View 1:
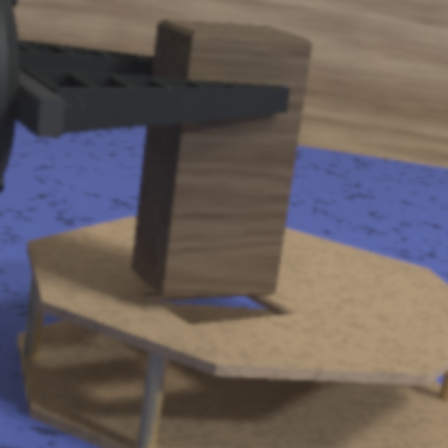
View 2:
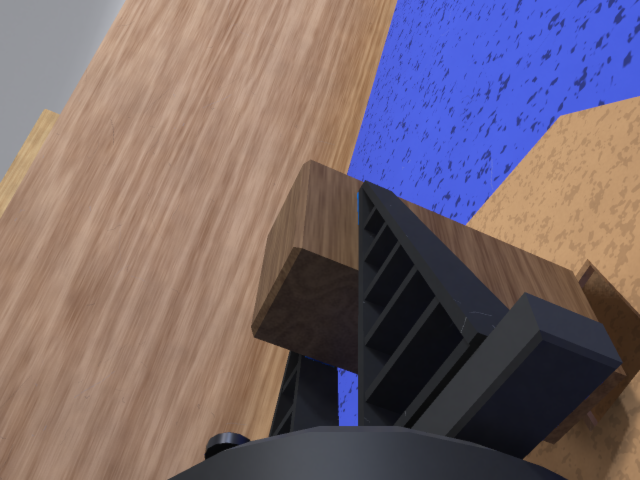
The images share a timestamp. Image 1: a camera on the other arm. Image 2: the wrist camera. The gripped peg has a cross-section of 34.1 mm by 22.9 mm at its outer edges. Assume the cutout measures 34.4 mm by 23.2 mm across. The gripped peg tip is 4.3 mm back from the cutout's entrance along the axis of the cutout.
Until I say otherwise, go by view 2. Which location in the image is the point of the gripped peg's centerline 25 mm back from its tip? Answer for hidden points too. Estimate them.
[473, 317]
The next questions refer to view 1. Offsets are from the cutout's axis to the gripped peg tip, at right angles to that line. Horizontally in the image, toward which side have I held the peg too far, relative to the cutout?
The left.
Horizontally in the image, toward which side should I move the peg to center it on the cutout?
The right.
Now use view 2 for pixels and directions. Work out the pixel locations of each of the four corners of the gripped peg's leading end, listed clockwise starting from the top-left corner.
[575, 279], [625, 377], [560, 438], [524, 336]
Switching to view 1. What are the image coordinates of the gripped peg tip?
[202, 284]
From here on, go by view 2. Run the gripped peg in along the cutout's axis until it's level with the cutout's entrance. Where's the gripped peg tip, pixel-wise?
[584, 360]
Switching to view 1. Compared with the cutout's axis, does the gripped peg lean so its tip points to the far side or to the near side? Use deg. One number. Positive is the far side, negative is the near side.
1
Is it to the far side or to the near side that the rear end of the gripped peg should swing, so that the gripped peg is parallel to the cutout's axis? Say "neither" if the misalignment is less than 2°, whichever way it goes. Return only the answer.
neither
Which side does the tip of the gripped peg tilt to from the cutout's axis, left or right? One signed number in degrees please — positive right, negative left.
1
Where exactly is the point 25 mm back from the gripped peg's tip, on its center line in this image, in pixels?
[213, 198]
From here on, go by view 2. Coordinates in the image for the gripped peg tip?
[568, 354]
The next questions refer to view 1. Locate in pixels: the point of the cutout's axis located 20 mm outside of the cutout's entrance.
[228, 234]
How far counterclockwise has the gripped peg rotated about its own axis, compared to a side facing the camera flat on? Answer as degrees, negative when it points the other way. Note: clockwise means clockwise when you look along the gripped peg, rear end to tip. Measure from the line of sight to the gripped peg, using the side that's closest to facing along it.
27
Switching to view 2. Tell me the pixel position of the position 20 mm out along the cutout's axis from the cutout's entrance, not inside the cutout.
[514, 307]
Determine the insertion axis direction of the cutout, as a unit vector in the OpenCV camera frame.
[0.91, 0.37, 0.17]
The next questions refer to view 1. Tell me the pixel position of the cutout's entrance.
[218, 303]
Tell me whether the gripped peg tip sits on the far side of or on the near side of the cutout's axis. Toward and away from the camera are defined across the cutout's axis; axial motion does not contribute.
Far side
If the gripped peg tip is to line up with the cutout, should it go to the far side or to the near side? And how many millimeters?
1.3 mm to the near side
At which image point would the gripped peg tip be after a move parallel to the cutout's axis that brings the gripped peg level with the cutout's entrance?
[200, 299]
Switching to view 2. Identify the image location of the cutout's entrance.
[588, 338]
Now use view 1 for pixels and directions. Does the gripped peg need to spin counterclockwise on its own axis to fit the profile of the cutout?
Yes
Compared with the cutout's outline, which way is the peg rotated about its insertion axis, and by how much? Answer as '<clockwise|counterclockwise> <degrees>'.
clockwise 10
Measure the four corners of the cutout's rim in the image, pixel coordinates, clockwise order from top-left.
[144, 294], [243, 285], [292, 312], [190, 323]
